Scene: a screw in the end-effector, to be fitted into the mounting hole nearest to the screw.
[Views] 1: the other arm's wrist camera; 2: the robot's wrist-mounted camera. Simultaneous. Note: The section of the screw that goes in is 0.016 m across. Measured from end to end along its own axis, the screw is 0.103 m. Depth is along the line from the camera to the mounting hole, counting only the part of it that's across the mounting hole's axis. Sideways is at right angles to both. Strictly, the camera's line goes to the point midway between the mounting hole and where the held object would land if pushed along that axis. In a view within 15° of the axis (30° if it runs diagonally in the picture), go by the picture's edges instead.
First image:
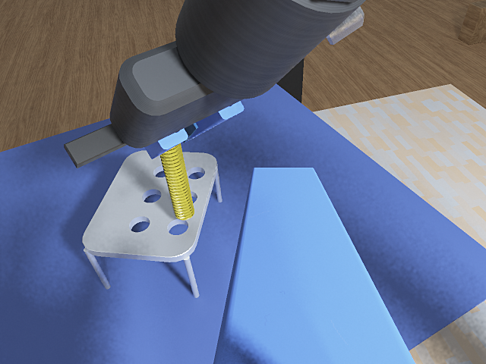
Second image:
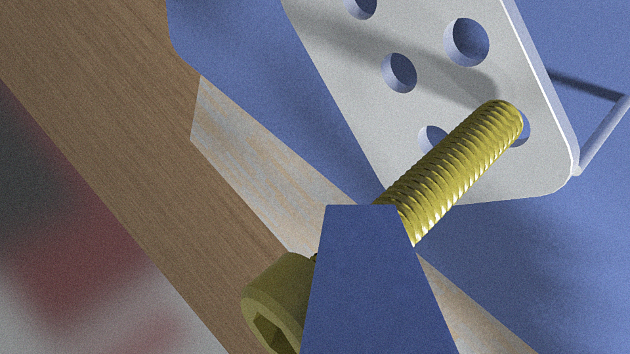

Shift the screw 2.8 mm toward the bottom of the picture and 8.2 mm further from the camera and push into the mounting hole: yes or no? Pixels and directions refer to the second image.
Yes. It's already straight, so go ahead.
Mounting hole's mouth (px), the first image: (177, 226)
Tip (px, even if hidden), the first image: (185, 213)
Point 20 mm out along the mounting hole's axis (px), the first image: (173, 210)
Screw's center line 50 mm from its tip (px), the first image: (174, 166)
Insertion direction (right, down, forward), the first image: [0.06, 0.73, 0.69]
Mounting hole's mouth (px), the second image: (505, 126)
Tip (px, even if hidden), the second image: (500, 120)
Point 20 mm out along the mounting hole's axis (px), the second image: (478, 154)
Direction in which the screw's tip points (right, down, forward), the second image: [0.67, -0.51, 0.53]
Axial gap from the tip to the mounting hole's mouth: 10.1 mm
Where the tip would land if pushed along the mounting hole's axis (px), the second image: (514, 106)
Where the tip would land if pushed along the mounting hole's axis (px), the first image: (186, 221)
